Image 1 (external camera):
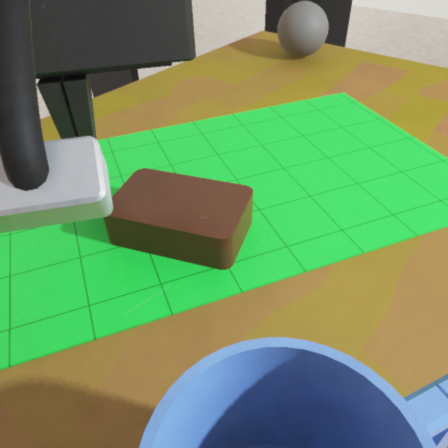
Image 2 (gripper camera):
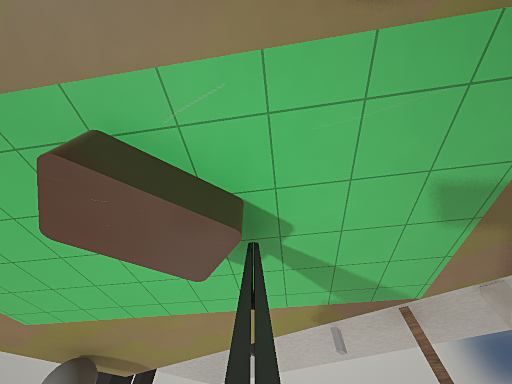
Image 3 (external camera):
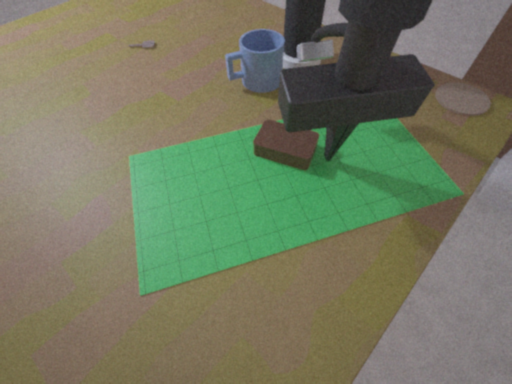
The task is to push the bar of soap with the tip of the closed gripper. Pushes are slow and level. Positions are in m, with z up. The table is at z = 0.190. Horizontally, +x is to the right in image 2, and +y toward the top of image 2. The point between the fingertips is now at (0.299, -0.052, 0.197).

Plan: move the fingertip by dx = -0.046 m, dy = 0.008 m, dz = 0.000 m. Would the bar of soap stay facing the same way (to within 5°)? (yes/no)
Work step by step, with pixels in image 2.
The push goes from (253, 246) to (184, 238).
In image 2, it goes mostly left.
The center of mass is at (153, 217). Projected to the push's height, it's at (158, 210).
The push's line passes below the center of mass.
Pushing left, below the center of mass, turns it clockwise.
Answer: no
